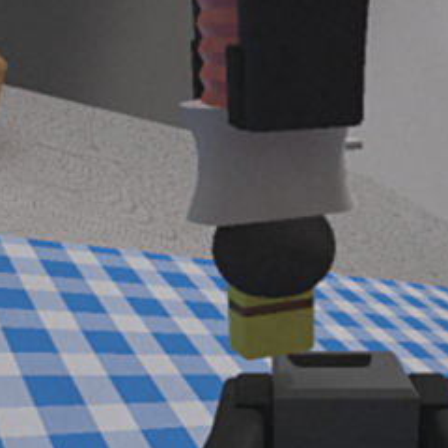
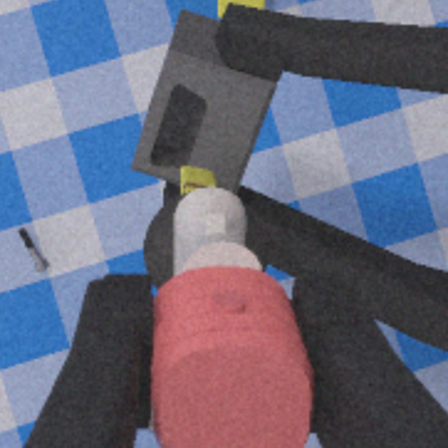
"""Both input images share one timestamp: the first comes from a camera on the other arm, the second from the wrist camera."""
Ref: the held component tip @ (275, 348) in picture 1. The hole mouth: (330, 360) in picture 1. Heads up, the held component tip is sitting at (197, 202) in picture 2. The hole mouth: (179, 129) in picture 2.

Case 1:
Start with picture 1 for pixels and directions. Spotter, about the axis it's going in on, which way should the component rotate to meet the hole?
Clockwise
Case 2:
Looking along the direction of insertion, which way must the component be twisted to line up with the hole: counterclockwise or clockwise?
clockwise
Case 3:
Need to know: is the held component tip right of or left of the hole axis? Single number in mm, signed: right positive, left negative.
-13.5
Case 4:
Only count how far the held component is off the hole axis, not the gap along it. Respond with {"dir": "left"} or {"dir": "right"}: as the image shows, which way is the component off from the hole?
{"dir": "left"}
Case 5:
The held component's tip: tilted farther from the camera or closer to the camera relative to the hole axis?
farther
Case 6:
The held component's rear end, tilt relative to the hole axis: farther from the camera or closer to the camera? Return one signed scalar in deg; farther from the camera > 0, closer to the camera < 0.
-7
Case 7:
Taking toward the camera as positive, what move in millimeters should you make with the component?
-10.6 mm
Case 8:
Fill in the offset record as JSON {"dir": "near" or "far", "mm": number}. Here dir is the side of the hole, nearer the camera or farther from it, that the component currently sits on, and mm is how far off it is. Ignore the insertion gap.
{"dir": "near", "mm": 10.6}
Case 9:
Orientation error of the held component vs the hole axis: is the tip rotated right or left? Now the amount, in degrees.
right, 1 deg
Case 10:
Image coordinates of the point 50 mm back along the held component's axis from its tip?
(272, 136)
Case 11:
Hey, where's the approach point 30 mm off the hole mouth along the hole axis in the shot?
(333, 243)
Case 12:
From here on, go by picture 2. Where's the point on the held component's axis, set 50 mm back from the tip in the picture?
(216, 312)
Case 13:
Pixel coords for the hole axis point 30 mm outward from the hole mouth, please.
(172, 171)
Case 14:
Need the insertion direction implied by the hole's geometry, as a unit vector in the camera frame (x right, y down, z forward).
[0.12, -0.30, 0.95]
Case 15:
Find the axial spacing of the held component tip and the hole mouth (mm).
6.7 mm
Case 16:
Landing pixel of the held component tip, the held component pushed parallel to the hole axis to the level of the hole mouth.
(198, 192)
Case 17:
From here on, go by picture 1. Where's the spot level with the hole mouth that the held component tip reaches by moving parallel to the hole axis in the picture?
(274, 374)
